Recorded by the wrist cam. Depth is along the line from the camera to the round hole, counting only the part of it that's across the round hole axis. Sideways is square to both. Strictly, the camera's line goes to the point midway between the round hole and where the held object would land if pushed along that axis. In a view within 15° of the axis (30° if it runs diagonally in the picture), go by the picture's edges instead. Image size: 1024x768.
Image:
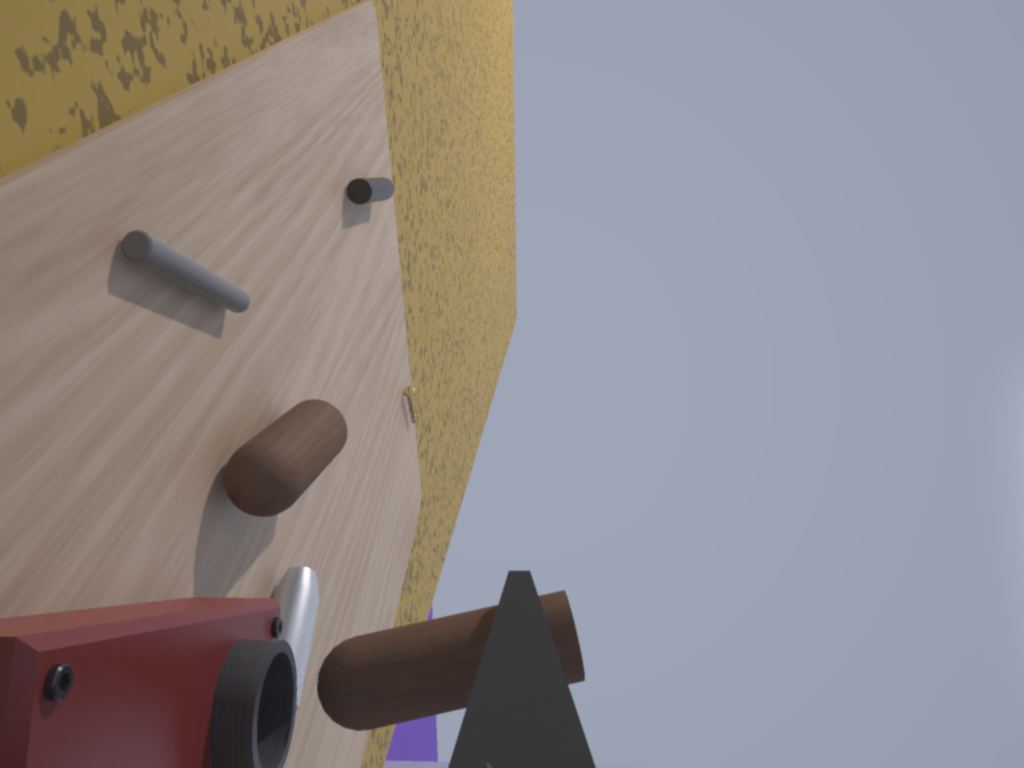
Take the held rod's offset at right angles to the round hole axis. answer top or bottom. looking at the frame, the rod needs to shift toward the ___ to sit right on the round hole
bottom

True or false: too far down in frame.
False

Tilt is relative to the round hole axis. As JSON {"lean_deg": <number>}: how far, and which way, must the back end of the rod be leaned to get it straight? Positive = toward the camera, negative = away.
{"lean_deg": 2.2}

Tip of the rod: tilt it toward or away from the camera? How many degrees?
Away, 2.2°

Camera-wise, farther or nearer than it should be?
Farther

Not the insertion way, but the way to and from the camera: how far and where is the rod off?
17.7 mm too far from the camera

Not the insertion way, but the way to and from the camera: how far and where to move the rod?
17.7 mm closer to the camera

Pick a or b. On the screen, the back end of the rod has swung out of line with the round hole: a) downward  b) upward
b

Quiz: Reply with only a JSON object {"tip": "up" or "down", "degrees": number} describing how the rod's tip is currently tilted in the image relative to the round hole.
{"tip": "down", "degrees": 13.1}

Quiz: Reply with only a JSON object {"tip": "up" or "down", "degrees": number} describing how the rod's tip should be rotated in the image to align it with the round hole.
{"tip": "up", "degrees": 13.1}
